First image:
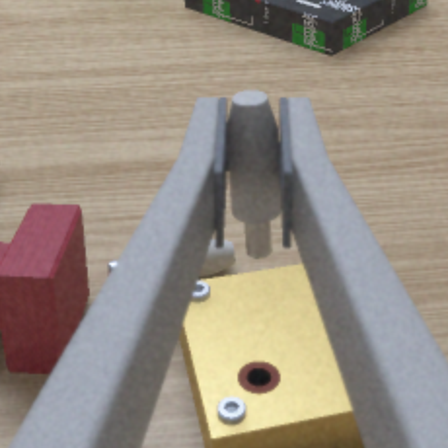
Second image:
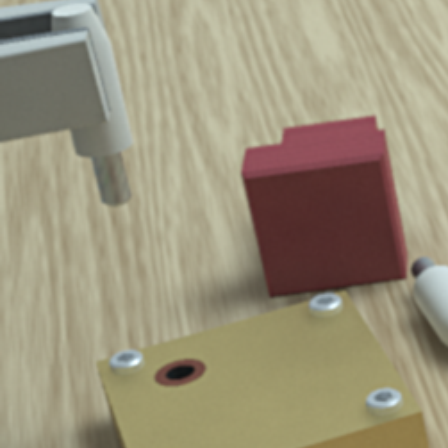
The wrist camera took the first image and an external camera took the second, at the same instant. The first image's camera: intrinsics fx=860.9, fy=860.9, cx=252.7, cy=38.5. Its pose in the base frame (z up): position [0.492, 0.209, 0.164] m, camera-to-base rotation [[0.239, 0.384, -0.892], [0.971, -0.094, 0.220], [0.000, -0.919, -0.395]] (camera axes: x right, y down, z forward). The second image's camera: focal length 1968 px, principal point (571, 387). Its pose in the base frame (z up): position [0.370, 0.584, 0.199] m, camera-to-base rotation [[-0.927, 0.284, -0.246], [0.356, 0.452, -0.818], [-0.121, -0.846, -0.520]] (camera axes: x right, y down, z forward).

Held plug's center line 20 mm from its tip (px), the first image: (254, 171)
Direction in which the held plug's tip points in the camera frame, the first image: [0.05, 0.93, 0.38]
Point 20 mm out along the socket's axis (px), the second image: (156, 281)
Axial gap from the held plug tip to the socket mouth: 37 mm
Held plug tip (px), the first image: (259, 253)
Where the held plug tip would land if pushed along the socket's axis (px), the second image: (163, 375)
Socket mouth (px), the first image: (258, 377)
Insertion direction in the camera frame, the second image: [0.12, 0.85, 0.52]
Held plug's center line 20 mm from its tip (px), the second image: (92, 99)
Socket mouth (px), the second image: (180, 372)
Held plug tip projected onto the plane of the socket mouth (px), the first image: (258, 387)
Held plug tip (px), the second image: (117, 202)
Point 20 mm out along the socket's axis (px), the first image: (259, 308)

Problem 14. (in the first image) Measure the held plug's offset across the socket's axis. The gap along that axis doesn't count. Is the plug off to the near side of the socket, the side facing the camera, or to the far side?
near

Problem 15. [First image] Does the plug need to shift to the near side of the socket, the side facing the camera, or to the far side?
far
